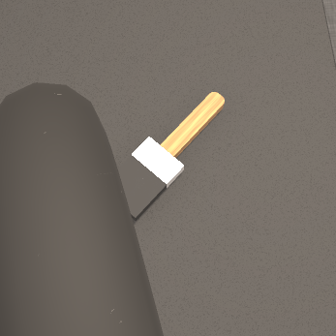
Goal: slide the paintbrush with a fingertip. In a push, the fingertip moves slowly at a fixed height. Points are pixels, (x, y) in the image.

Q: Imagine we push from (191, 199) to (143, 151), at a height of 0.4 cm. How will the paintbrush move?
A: It slides, and turns clockwise by about 30° (seen from above).
